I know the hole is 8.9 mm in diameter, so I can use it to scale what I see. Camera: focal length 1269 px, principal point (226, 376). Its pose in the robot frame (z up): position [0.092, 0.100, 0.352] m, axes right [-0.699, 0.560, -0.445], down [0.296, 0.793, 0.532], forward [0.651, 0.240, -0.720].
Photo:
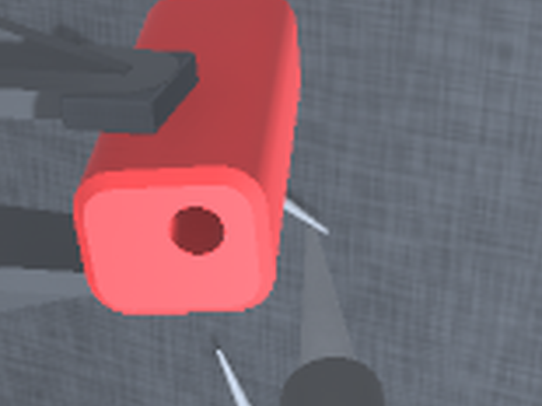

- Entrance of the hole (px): (196, 231)
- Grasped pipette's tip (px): (311, 232)
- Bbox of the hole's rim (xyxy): [168, 206, 224, 255]
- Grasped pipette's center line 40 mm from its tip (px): (328, 371)
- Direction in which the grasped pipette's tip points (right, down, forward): [0.01, -0.50, 0.86]
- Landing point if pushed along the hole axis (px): (316, 184)

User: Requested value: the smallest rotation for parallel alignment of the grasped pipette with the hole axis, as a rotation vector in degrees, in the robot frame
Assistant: [-2, 8, -3]

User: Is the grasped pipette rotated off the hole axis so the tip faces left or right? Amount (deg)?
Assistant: Left, 4 degrees

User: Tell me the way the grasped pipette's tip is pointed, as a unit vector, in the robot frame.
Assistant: [0.41, -0.19, -0.89]

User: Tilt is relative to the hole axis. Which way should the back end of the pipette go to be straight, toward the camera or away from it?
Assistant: Away from the camera, by 8°.

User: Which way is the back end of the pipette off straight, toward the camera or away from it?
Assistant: Toward the camera, by 8°.

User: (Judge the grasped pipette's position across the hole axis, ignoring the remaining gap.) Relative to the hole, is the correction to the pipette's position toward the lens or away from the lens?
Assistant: Away from the lens

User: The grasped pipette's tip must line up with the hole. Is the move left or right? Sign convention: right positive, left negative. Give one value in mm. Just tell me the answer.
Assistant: -17.1

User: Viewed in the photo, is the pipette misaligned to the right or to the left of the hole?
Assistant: Right

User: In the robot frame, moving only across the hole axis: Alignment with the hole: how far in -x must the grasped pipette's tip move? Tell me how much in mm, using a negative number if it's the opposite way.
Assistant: -19.4
